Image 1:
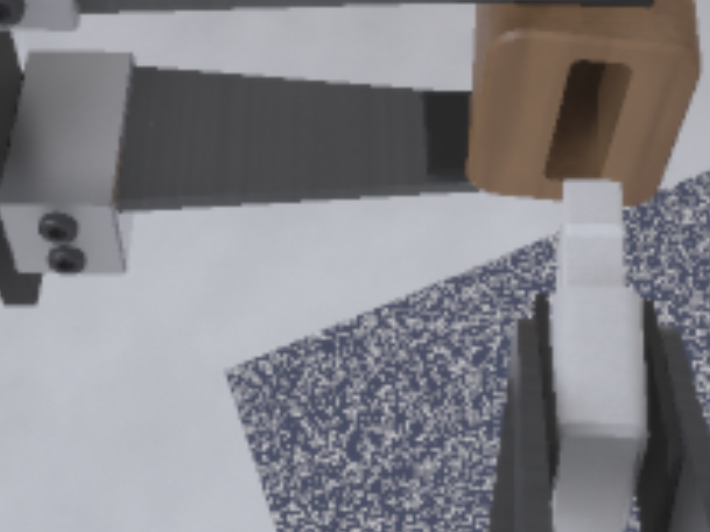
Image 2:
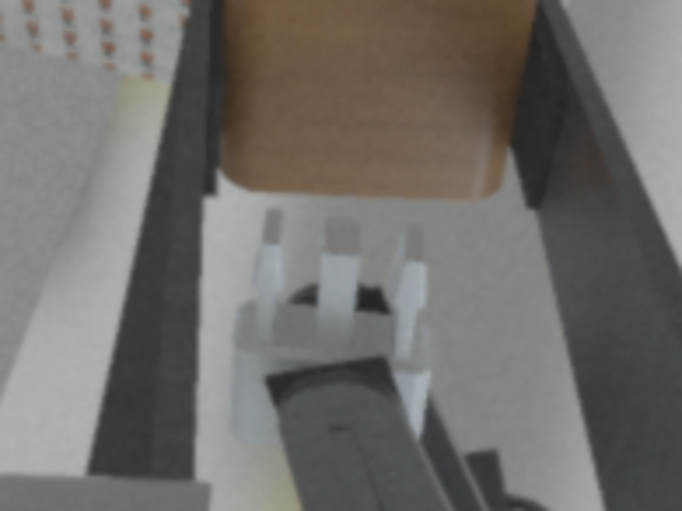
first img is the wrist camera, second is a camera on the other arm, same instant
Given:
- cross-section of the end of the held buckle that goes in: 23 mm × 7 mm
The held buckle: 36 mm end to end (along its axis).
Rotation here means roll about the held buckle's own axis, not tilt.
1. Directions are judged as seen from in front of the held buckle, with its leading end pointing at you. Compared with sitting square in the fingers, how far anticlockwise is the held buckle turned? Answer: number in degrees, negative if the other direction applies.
-3

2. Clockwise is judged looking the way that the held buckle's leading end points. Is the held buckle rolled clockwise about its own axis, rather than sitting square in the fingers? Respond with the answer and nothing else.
no
